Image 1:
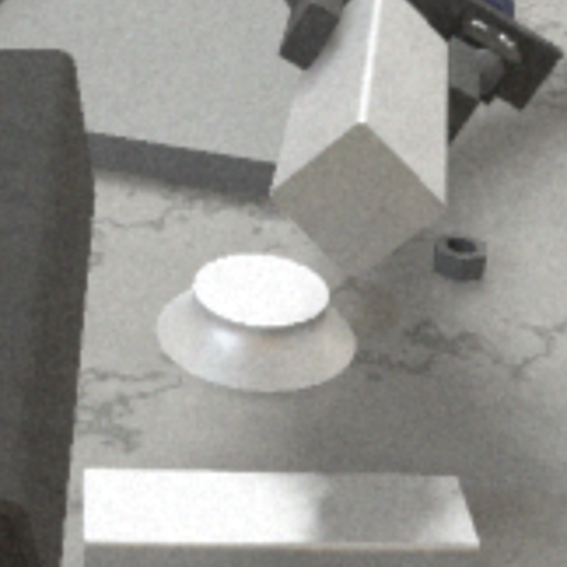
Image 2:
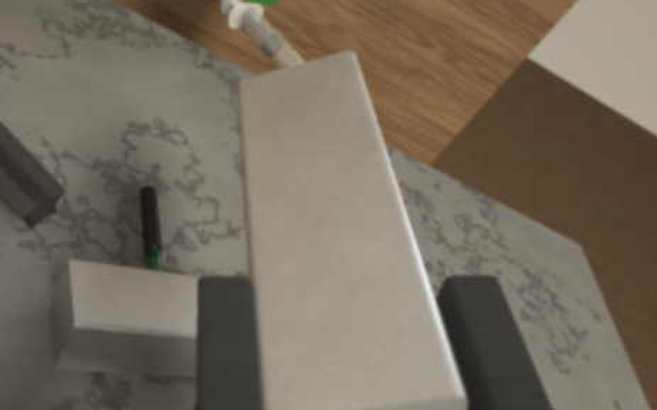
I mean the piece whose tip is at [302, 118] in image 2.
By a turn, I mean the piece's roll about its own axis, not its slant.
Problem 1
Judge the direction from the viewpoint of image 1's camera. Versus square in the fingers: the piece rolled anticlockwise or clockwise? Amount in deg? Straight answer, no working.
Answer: 16.2 degrees clockwise
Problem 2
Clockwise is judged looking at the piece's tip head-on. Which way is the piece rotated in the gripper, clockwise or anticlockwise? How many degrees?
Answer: 16.2 degrees clockwise
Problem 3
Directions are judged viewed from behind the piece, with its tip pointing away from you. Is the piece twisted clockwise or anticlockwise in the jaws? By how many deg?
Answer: 16.2 degrees anticlockwise
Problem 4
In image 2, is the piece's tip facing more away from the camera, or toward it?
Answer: Away
